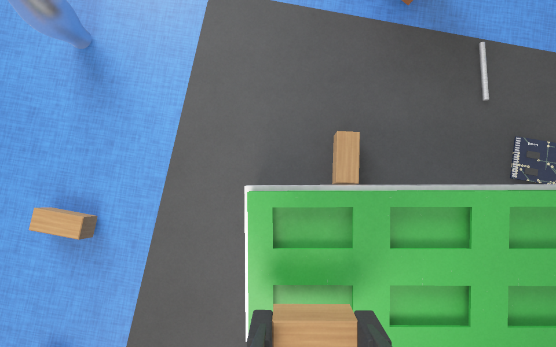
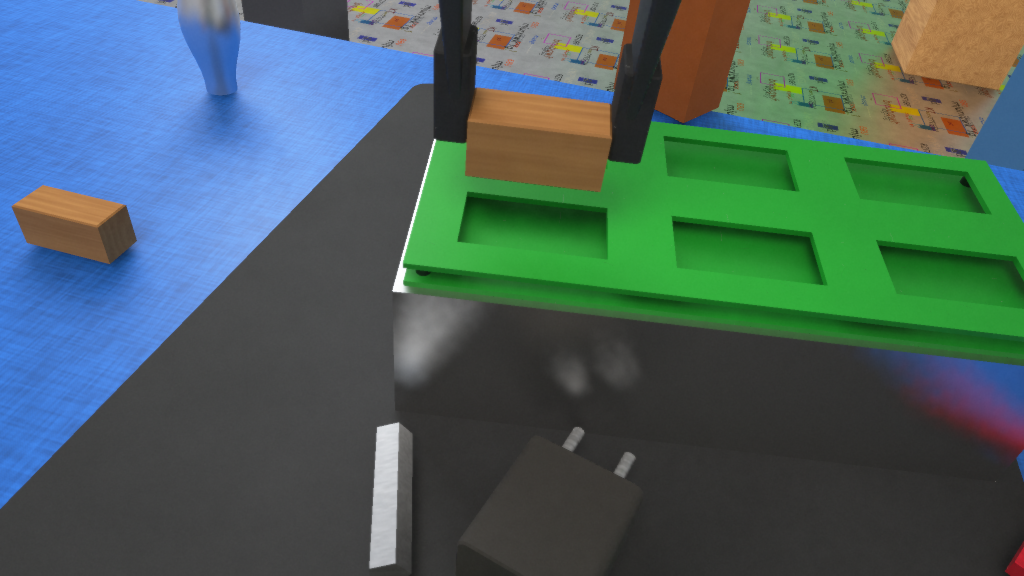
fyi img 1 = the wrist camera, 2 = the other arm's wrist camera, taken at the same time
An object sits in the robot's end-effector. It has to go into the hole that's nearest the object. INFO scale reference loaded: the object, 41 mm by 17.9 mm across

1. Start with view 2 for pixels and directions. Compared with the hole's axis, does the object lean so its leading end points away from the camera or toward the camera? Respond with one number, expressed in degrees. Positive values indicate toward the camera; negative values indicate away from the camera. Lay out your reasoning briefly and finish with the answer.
If it were straight, the object would be seen about 53° from end-on
It's seen about 53° from end-on
Its tail end leans 53 - 53 = 0°
Final answer: 0
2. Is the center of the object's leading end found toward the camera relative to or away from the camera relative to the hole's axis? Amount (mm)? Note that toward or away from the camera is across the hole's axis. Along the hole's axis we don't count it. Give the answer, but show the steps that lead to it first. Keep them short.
View 2: leading end at [534, 167], hole at [535, 224]
View 1: leading end at [311, 319], hole at [312, 305]
Let g be the gap along the axis, d the offset away from view 2's camera, and s the offset to the right in view 2
s ≈ -2.7 mm
In view 2 it looks 17.3 mm out along the axis: 0.75 g + 0.66 d = 17.3
In view 1 it looks 6.8 mm out along the axis: 0.41 g - 0.89 d + 0.19 s = 6.8
Solving: g = 21.6 mm, d = 1.7 mm
Final answer: 1.7 mm away
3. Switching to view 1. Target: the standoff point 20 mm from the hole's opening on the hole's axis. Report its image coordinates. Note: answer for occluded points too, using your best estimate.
[316, 321]
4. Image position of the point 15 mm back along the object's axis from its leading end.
[314, 334]
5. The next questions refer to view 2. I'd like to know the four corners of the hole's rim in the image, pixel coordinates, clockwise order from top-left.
[467, 191], [607, 208], [608, 259], [457, 241]
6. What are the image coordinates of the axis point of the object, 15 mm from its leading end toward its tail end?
[539, 126]
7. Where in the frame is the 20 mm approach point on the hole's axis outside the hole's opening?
[541, 176]
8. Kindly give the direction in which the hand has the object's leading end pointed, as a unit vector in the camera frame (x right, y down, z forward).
[-0.08, 0.68, 0.72]
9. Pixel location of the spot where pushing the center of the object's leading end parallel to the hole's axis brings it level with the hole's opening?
[527, 219]
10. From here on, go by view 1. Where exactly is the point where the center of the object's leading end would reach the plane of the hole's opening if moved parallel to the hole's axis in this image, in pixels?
[308, 303]
